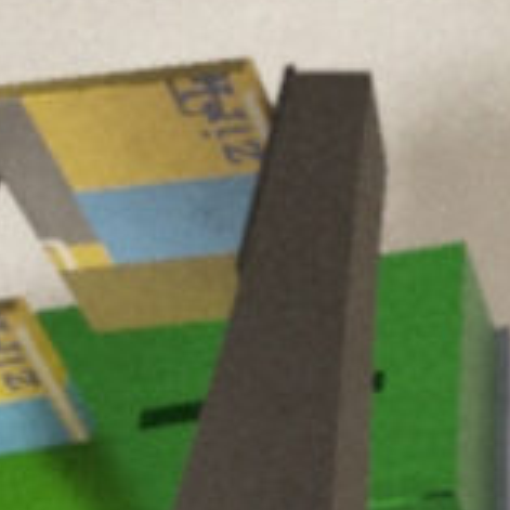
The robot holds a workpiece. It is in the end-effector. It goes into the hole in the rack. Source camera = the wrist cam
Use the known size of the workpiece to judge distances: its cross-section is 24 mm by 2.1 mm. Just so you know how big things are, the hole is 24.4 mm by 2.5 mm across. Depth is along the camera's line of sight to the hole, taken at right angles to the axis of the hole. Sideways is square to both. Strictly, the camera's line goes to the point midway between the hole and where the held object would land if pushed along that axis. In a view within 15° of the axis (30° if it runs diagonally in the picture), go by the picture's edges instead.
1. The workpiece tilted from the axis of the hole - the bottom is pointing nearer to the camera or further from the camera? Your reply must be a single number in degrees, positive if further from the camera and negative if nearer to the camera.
4
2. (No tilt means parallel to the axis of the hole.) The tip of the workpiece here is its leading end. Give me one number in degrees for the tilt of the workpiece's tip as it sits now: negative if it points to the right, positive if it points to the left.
-2°
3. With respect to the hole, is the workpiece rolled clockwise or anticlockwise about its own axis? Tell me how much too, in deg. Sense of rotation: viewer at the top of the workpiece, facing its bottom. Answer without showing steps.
Clockwise, 4°
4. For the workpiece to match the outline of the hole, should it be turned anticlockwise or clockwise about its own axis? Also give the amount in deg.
Anticlockwise, 4°
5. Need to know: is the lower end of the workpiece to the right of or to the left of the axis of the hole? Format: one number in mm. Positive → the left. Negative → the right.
-0.4
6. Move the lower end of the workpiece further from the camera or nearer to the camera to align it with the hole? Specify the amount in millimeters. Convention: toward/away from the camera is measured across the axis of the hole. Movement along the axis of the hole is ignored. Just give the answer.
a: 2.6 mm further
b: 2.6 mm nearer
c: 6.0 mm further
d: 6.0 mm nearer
a
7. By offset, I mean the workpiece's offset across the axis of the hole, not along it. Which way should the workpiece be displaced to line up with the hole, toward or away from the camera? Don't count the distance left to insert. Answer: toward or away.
away
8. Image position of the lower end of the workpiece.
(224, 310)
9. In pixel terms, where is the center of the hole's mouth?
(261, 400)
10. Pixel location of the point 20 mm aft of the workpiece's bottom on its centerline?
(152, 173)
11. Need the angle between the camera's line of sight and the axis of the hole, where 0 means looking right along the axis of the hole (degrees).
41°
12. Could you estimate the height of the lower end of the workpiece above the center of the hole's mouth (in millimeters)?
16.3 mm
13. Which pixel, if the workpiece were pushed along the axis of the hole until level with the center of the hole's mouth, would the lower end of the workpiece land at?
(274, 416)
